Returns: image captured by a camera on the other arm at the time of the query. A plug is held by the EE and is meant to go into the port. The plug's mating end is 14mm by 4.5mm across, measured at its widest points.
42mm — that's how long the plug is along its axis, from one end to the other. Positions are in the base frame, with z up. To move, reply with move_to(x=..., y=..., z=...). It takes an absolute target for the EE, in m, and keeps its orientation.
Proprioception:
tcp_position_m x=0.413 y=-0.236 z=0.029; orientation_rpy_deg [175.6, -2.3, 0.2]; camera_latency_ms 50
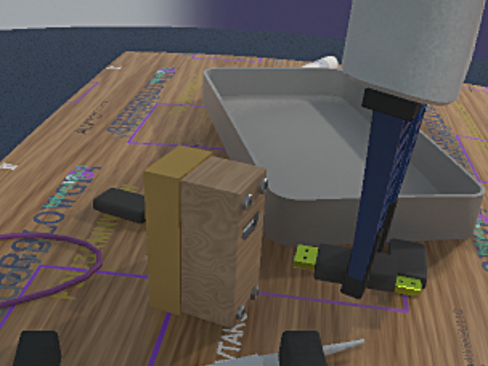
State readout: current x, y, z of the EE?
x=0.413 y=-0.236 z=0.029
